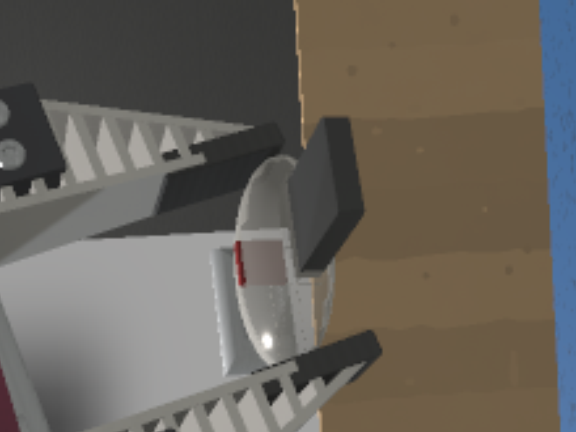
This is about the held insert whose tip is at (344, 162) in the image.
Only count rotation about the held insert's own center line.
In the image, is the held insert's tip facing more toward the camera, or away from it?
Toward

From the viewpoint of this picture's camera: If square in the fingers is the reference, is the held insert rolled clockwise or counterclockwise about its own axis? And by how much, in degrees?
17 deg clockwise
